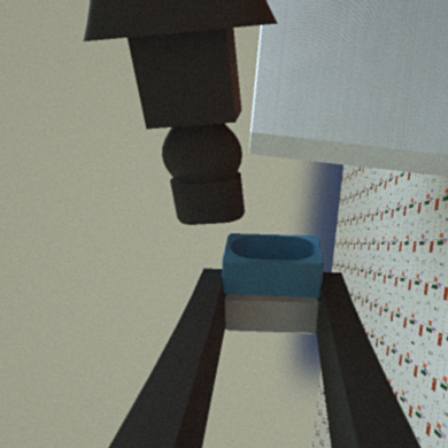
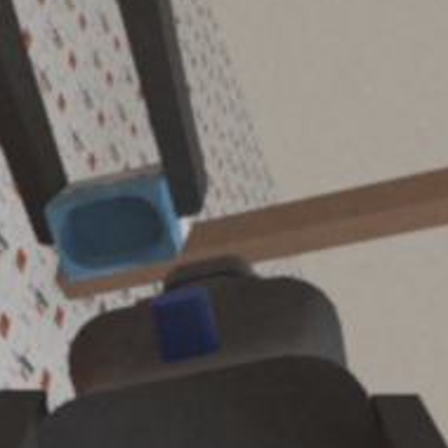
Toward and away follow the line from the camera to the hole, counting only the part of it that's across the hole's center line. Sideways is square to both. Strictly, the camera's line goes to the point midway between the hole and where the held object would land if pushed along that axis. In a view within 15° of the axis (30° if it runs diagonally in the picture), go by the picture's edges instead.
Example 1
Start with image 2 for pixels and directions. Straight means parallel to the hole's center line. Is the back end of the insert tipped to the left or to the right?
right

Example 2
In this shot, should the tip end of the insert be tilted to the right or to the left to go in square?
It should be tilted to the right.

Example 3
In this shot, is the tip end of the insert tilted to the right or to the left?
It's tilted to the left.

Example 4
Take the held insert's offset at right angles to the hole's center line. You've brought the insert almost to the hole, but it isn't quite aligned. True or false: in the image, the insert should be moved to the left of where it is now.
True

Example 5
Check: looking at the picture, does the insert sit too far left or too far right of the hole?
Too far right

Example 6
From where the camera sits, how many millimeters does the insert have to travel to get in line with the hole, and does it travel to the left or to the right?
23.9 mm, to the left

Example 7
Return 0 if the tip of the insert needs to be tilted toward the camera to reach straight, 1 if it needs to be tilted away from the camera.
0

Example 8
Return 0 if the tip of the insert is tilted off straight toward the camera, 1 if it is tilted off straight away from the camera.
1

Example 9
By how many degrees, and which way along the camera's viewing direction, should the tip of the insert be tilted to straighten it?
3.5° toward the camera
